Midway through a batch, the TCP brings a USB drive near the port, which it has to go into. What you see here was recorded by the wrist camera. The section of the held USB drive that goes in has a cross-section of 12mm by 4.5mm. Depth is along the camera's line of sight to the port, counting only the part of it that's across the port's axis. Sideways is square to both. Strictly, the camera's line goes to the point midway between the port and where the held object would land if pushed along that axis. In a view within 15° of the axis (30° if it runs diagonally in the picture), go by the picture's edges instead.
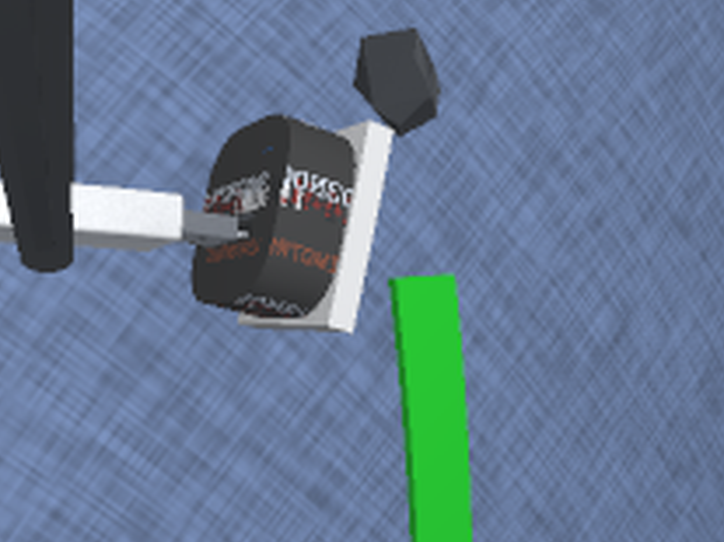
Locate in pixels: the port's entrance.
(239, 226)
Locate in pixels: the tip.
(224, 232)
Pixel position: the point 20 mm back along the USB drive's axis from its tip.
(124, 220)
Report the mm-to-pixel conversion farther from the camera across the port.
1.9
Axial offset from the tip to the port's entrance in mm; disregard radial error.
4.5 mm
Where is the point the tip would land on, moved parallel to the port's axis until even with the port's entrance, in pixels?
(246, 238)
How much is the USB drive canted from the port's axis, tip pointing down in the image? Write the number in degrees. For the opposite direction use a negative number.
-7
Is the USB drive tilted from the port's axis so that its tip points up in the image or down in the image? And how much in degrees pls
7 degrees up
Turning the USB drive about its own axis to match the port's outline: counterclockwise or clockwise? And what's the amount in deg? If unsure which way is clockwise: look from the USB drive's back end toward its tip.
Hard to tell from this view: probably between 26 degrees clockwise and 2 degrees counterclockwise. I'd look again from closer, or from another side.
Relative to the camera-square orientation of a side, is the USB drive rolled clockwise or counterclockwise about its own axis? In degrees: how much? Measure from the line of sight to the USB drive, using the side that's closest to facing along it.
Unclear from this view: probably between 3 degrees counterclockwise and 31 degrees counterclockwise. I'd look again from closer, or from another side.
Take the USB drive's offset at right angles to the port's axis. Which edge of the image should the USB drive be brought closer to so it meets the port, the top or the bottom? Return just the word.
top
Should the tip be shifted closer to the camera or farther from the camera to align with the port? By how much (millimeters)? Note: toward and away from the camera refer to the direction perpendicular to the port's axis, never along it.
5.2 mm farther
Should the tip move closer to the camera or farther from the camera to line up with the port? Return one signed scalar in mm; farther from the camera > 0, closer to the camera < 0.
+5.2
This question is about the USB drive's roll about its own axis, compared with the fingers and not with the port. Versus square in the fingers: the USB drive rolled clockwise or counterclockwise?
Clockwise
